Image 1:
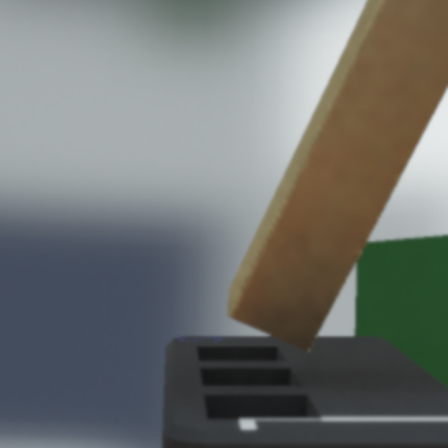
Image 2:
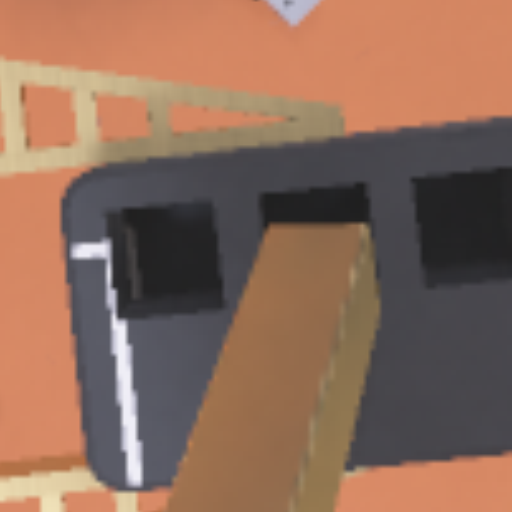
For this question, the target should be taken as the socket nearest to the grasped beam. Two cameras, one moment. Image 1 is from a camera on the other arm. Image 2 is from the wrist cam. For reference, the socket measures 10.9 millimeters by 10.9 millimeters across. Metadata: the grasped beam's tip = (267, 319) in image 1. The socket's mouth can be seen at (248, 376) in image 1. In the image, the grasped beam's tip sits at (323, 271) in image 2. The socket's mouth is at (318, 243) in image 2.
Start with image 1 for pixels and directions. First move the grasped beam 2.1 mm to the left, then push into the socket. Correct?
Not yet. Swing the grasped beam's back end 24 deg to the left and 12 deg further from the camera, pivoting on its tip. Then make that move, and slide it straight in.
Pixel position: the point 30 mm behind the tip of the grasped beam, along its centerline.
(395, 65)
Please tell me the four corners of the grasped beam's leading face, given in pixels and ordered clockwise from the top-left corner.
(228, 287), (305, 321), (310, 352), (227, 317)
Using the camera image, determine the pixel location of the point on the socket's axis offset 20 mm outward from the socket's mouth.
(251, 199)
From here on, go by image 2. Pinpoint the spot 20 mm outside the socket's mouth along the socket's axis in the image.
(323, 262)
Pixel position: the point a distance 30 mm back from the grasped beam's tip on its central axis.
(267, 462)
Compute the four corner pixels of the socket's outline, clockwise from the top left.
(257, 194), (366, 182), (380, 293), (269, 305)
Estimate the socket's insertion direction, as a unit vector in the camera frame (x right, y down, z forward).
[0.05, 0.09, 0.99]
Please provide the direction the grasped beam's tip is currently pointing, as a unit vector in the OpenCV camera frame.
[0.22, -0.33, 0.92]
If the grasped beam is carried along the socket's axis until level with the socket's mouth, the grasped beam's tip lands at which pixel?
(321, 265)
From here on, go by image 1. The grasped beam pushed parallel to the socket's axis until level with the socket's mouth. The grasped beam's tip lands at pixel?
(266, 376)
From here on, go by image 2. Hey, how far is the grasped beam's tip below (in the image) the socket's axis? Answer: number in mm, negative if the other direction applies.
2.1
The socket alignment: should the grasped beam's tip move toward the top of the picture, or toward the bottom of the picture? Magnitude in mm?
Up, 2.1 mm
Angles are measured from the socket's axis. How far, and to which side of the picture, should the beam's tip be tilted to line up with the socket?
10° to the left
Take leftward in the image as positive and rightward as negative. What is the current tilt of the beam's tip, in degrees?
-10°
